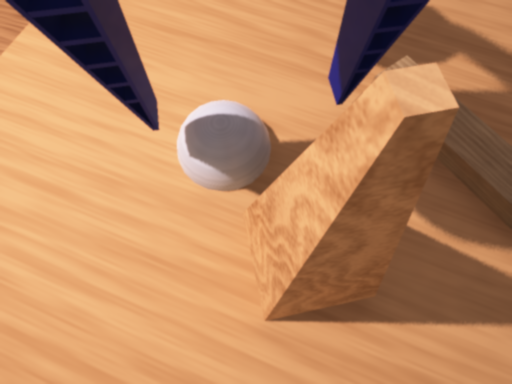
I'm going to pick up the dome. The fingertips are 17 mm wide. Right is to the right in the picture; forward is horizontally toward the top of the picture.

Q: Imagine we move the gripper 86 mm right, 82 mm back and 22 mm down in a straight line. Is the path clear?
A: No
